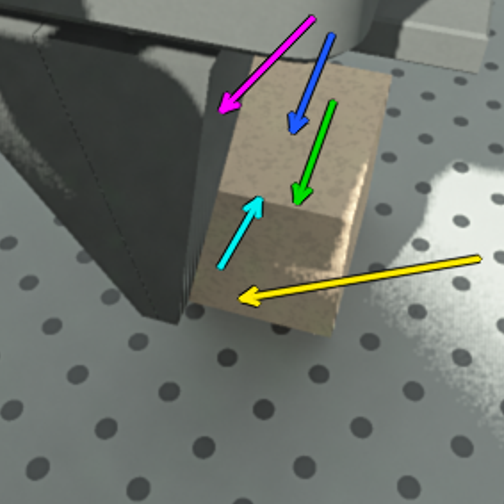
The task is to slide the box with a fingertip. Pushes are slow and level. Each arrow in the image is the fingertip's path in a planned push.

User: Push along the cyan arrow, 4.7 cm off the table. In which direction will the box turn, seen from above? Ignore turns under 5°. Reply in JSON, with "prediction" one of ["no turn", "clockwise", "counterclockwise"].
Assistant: {"prediction": "no turn"}
